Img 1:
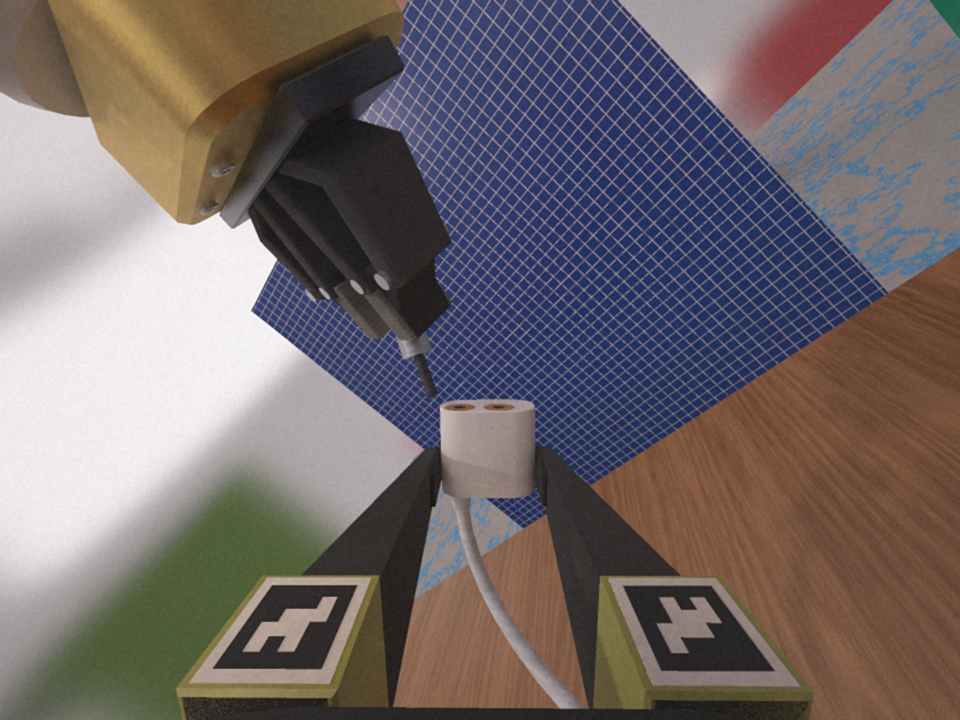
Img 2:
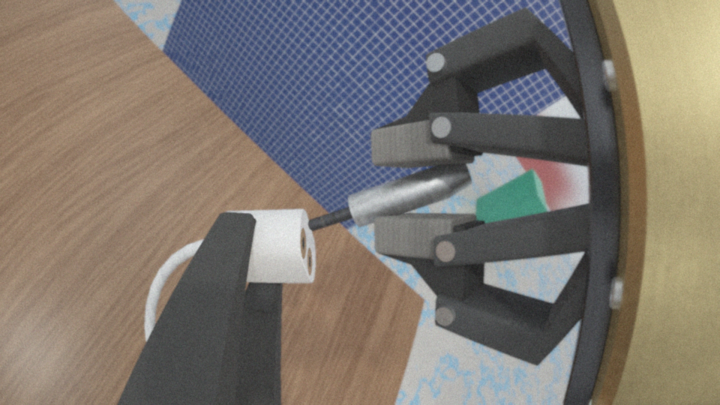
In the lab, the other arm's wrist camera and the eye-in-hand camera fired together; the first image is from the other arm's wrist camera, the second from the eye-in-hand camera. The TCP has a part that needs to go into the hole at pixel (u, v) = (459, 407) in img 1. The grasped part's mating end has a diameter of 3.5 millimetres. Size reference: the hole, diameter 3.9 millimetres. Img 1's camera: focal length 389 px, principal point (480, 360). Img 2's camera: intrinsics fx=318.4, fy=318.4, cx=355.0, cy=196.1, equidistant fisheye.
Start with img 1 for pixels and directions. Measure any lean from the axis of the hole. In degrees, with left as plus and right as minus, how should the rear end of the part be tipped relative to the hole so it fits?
-18°
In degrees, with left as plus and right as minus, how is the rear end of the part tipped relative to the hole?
+18°
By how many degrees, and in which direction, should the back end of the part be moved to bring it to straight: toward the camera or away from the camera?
8°, toward the camera
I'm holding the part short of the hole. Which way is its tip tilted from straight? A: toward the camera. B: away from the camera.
A
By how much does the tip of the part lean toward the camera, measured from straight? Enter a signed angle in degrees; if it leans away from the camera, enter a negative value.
8°
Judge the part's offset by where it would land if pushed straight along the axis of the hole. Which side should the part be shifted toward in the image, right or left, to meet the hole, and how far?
Right, 8 mm
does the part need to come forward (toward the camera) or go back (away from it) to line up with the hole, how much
forward, 2 mm
